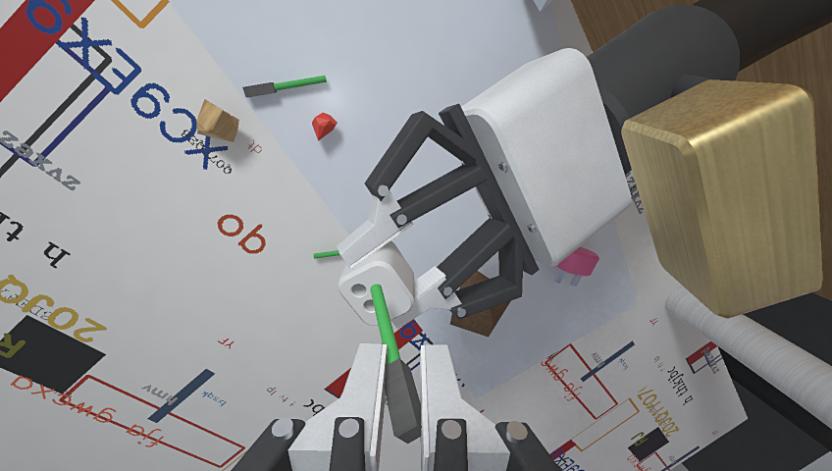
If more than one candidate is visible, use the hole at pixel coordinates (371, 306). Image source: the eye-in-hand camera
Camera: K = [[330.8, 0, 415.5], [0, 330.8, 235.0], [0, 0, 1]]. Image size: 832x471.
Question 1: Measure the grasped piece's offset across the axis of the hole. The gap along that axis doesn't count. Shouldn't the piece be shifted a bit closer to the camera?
No
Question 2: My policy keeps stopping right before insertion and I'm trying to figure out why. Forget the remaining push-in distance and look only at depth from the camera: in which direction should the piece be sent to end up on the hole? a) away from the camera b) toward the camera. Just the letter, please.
a
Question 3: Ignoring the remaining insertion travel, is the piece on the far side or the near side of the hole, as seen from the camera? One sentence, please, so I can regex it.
It is on the near side.
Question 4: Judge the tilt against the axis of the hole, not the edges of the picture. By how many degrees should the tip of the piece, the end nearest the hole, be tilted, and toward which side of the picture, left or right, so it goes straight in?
16° to the right
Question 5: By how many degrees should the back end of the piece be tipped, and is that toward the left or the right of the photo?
16°, toward the left.
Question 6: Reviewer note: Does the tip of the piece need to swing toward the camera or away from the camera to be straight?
The tip needs to swing 5° away from the camera.
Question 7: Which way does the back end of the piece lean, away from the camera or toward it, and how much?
Away from the camera, 5 degrees.
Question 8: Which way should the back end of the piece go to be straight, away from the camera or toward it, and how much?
Toward the camera, 5 degrees.
